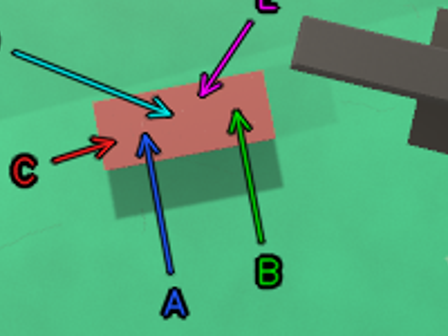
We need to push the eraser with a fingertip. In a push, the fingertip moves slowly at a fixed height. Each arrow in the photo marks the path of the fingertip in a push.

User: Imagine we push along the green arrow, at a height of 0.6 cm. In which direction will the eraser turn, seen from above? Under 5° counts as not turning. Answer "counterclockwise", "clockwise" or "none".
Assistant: counterclockwise
